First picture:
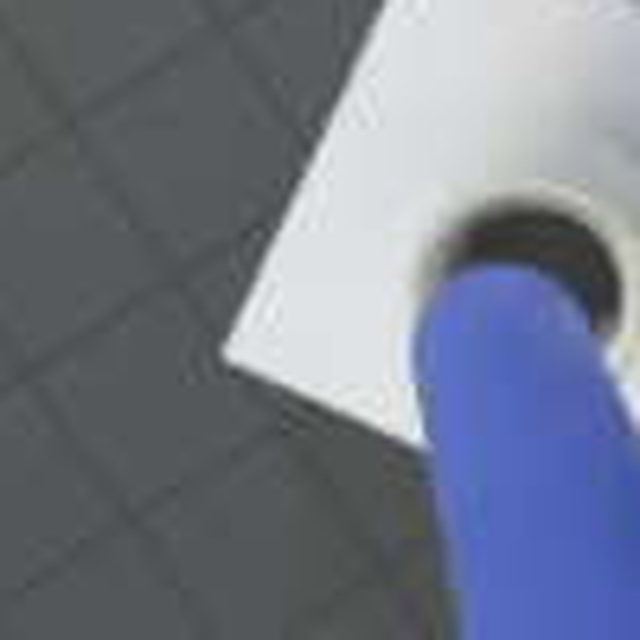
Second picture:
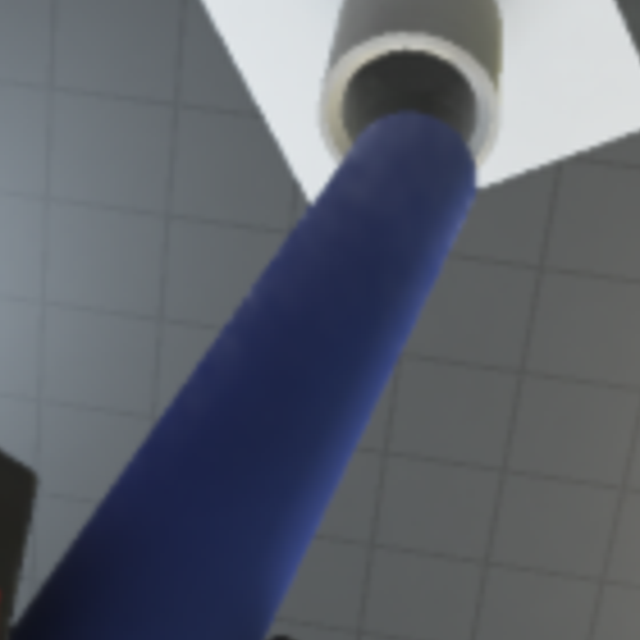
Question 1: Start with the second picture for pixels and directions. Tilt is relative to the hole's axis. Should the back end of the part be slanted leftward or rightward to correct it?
It should be slanted rightward.

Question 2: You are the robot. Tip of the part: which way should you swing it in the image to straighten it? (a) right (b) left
b

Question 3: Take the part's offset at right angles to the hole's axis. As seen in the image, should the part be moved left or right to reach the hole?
Left

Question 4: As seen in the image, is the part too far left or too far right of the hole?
Too far right

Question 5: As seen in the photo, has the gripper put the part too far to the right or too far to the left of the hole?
It has put it too far to the right.

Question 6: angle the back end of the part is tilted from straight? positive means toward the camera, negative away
+7°

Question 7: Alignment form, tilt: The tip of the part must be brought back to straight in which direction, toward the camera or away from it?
The tip must be brought back 7° toward the camera.
